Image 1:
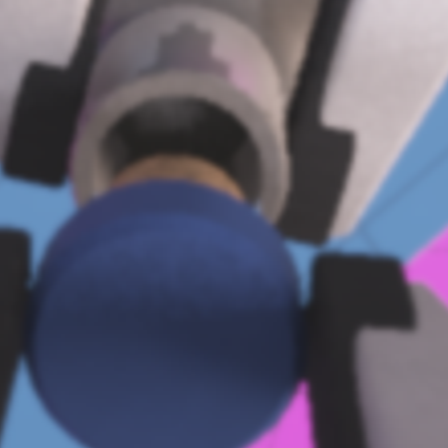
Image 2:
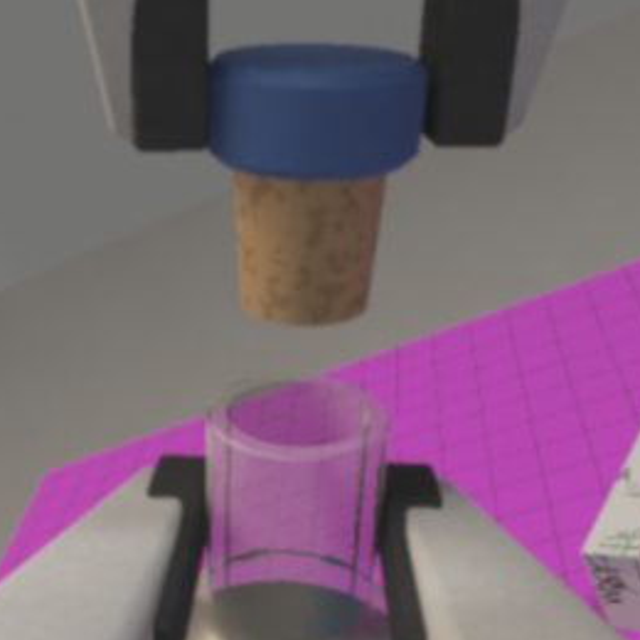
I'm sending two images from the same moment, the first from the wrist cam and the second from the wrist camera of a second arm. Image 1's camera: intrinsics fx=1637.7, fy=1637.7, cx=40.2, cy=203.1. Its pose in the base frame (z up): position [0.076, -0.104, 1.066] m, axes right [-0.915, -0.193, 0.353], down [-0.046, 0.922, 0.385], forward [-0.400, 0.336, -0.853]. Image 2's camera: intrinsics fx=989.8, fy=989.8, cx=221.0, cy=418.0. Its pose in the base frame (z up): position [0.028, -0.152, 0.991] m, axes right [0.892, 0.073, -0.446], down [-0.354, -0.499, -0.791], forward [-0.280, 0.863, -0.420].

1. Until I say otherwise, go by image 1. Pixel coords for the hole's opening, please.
[177, 176]

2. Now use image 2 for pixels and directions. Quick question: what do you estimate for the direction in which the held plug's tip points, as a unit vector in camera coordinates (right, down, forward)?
[0.00, 0.88, 0.47]

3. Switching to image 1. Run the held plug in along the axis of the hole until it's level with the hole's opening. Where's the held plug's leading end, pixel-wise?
[176, 177]

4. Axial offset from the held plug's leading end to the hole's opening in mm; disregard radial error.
12.6 mm

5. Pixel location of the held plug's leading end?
[172, 228]

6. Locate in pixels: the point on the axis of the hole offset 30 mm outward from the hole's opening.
[166, 314]

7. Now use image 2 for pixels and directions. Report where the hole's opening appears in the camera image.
[297, 411]

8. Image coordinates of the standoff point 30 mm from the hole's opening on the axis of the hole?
[311, 128]

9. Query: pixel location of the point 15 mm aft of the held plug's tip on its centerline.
[311, 153]

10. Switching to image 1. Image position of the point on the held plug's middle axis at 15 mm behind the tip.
[167, 302]

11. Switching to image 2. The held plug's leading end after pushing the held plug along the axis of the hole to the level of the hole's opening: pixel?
[298, 411]

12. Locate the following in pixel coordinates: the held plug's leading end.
[304, 301]
